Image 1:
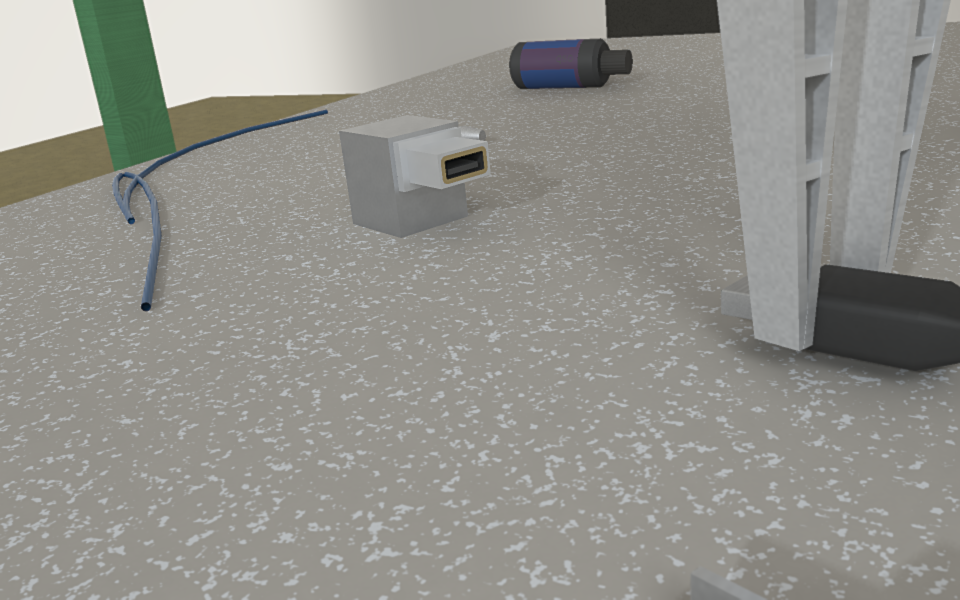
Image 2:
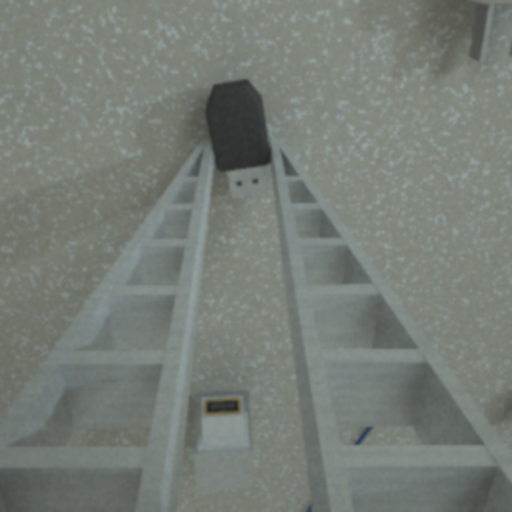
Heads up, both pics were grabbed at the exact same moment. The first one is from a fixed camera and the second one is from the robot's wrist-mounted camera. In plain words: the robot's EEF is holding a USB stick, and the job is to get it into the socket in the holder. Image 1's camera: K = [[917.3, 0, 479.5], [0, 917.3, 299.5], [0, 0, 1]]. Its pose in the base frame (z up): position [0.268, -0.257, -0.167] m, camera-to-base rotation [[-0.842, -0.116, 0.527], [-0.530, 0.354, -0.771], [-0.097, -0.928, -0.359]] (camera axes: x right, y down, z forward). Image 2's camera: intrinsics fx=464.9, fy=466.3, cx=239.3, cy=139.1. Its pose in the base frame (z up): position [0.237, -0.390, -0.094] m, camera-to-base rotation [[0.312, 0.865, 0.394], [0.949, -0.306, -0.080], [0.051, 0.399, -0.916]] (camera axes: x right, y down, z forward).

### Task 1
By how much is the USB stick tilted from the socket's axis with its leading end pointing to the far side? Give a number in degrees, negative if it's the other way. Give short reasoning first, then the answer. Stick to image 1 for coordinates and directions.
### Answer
Leading end at (736,292)
30 mm back along its center line: (918,322)
If it were straight, that would be at (905,334)
The difference has a component of 11.7 px to the far side
At about 2.83 px/mm, that's 11.7 / 2.83 = 4.1 mm
Its tail end leans asin(4.1 / 30) = 8° that way, so its leading end points to the near side
Final answer: -8
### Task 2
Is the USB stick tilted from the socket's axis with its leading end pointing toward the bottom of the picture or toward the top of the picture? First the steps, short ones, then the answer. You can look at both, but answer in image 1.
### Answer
Leading end at (736,292)
30 mm back along its center line: (918,322)
If it were straight, that would be at (905,334)
The difference has a component of 13.6 px toward the top of the picture
At about 6.61 px/mm, that's 13.6 / 6.61 = 2.1 mm
Its tail end leans asin(2.1 / 30) = 4° that way, so its leading end points toward the bottom of the picture
Final answer: down
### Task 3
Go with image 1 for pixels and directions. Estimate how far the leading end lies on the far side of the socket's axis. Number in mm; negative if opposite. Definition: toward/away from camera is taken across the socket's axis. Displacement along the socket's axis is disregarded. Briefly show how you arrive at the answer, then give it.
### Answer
Image 1: leading end at (736,292), socket at (464,164)
Image 2: leading end at (249,193), socket at (222,406)
Let g be the gap along the axis, d the offset away from image 1's camera, and s the offset downward in image 1
s ≈ 13.9 mm
In image 1 it looks 50.4 mm out along the axis: 0.64 g + 0.77 d - 0.04 s = 50.4
In image 2 it looks 11.4 mm across the axis (right is positive): -0.92 d + 0.4 s = 11.4
Solving: g = 87.3 mm, d = -6.3 mm
Final answer: -6.3
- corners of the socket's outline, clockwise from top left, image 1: (444,160), (482,150), (484,168), (446,179)
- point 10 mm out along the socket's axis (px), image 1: (490,169)
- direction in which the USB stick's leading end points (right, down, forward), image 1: [-0.75, -0.16, 0.64]
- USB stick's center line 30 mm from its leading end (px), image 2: (234,110)
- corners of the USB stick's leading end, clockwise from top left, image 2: (232,192), (267,187), (268,194), (231,199)
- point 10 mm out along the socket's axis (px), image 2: (221,388)
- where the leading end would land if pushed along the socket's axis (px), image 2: (249,381)
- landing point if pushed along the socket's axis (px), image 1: (433,216)
